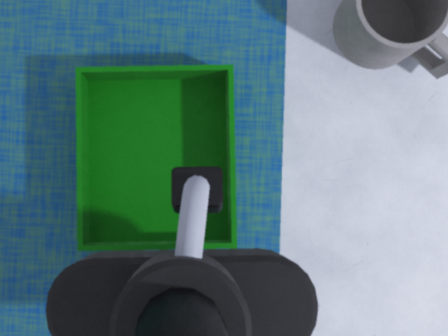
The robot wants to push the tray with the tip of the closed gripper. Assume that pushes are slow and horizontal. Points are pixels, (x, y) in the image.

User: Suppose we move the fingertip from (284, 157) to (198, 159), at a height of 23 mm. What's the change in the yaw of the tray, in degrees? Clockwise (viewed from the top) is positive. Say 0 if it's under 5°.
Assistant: 0

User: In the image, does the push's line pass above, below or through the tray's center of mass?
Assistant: Through it

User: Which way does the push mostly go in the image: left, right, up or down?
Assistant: left
